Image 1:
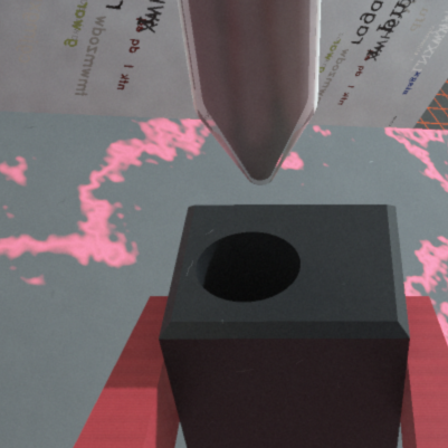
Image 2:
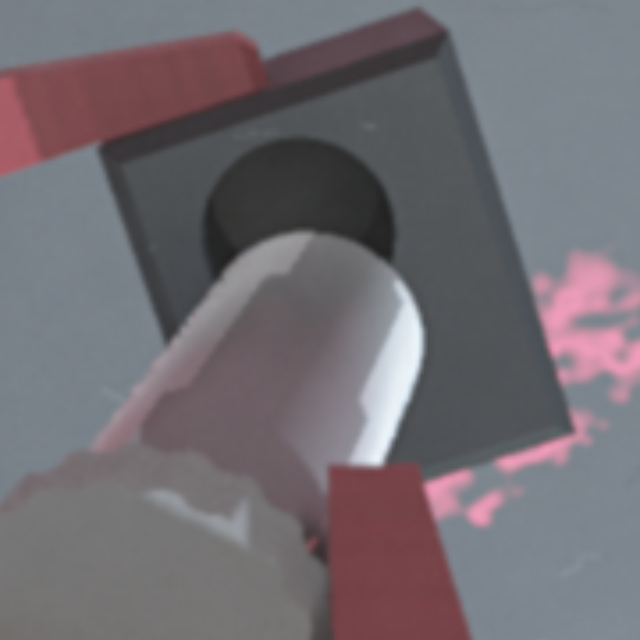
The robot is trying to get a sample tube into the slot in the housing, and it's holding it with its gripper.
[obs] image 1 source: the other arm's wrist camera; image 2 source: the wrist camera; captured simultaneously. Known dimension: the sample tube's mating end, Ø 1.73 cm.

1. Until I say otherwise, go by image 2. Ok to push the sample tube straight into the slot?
No. Tilt the sample tube's back end 10° to the right and 6° toward the top of the picture, pivoting on its tip. Shift the sample tube 3.5 mm to the left and 2.1 mm toward the top of the picture. Then push it straight in.
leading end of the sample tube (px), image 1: [260, 175]
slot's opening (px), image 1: [248, 265]
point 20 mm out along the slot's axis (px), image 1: [237, 167]
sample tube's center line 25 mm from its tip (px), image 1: [252, 39]
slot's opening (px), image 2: [298, 234]
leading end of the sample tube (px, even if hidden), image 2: [341, 287]
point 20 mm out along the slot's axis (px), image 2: [300, 269]
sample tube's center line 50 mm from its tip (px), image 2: [223, 494]
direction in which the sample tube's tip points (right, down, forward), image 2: [0.19, -0.31, 0.93]
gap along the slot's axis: 16.7 mm
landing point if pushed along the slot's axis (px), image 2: [336, 257]
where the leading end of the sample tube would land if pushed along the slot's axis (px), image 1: [267, 254]

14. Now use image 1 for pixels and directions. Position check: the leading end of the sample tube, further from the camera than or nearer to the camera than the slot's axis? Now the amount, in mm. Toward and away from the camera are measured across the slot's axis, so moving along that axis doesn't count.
further, 2.2 mm
